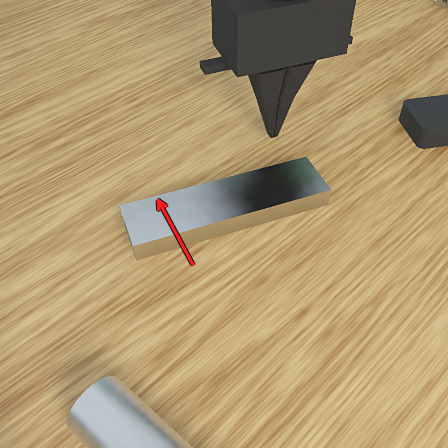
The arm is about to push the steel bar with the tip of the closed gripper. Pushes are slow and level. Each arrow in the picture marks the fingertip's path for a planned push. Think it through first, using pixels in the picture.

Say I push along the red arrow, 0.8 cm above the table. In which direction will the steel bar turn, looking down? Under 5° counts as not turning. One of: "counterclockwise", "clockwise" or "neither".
Center of mass: (226, 205)
Path: (192, 264) to (158, 200)
Looking along the push, its line passes 4.4 cm left of the center of mass.
Pushing on the left turns it clockwise.
Answer: clockwise
